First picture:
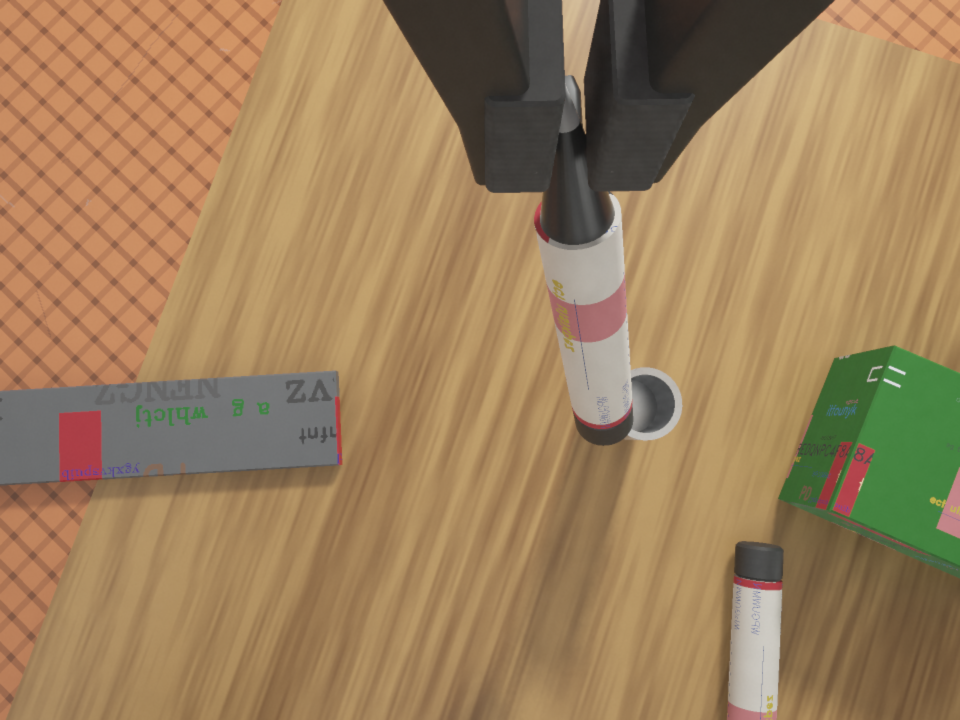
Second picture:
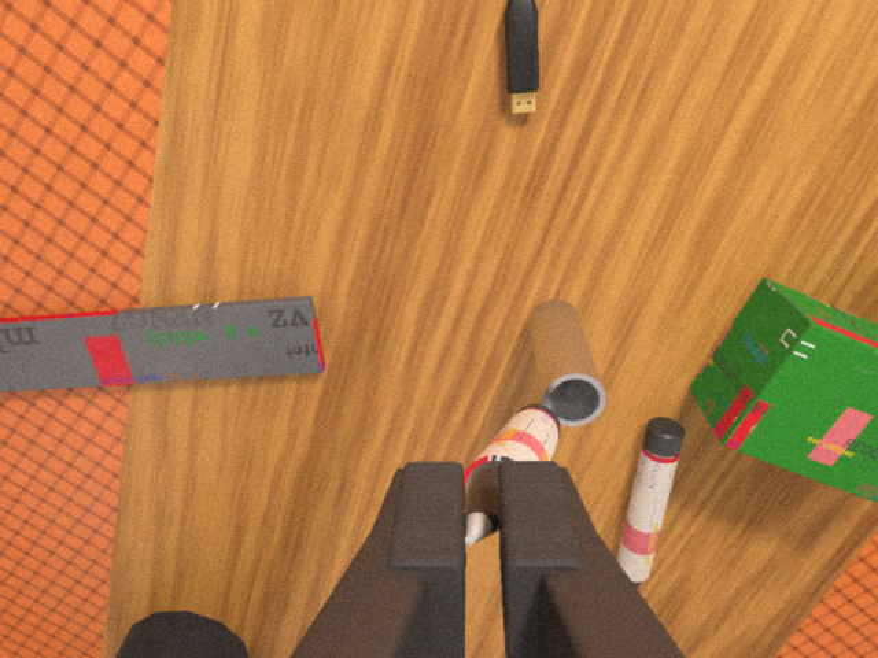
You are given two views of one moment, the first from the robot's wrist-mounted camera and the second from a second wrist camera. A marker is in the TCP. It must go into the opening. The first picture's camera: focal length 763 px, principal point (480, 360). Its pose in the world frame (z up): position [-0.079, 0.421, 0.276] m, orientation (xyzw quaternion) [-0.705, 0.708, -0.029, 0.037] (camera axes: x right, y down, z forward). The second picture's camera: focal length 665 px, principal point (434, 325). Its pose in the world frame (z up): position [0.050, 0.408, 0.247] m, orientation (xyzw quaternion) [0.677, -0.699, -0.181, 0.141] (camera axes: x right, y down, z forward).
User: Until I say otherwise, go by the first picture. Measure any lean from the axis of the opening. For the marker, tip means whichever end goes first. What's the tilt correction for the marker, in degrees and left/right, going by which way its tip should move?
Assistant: 11° left
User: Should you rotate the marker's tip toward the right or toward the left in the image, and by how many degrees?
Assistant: Toward the left, 11°
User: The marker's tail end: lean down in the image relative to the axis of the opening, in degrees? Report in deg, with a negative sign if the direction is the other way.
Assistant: -25
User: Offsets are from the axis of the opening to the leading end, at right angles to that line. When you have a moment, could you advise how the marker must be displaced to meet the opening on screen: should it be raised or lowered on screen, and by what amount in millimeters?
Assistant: Raised, 5.0 mm
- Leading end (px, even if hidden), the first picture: (604, 420)
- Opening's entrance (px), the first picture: (645, 403)
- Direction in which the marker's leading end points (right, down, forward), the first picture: [0.19, 0.51, 0.84]
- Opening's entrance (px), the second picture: (574, 400)
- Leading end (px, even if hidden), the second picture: (536, 427)
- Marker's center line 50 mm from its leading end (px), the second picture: (517, 459)
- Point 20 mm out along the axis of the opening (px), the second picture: (583, 436)
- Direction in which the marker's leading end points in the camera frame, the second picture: [0.24, -0.01, 0.97]
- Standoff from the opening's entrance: 8.2 mm
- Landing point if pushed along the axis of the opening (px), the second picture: (534, 413)
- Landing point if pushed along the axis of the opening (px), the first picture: (599, 421)
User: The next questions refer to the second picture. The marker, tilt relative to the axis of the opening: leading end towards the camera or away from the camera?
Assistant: Away
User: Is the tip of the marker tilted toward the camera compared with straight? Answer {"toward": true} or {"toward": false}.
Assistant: {"toward": false}
